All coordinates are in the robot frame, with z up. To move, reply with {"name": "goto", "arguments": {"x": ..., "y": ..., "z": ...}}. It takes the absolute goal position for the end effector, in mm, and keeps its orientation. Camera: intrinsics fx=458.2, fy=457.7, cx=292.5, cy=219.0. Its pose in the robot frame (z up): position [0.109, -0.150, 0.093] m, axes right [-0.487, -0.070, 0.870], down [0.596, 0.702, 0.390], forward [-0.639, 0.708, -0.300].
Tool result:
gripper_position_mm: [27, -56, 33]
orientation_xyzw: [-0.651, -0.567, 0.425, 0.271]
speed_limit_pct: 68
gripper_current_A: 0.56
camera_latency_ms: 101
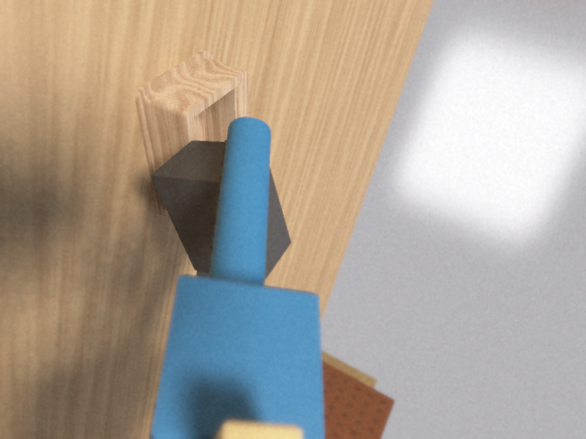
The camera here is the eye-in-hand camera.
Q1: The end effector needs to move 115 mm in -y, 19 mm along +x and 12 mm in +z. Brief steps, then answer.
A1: Now at [27, -56, 33]
Move by [19, -115, 12]
x: 27 + 19 = 46
y: -56 - 115 = -171
z: 33 + 12 = 45
Answer: {"name": "goto", "arguments": {"x": 46, "y": -171, "z": 45}}
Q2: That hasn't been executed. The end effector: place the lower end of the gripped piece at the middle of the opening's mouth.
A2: {"name": "goto", "arguments": {"x": 2, "y": -58, "z": 27}}
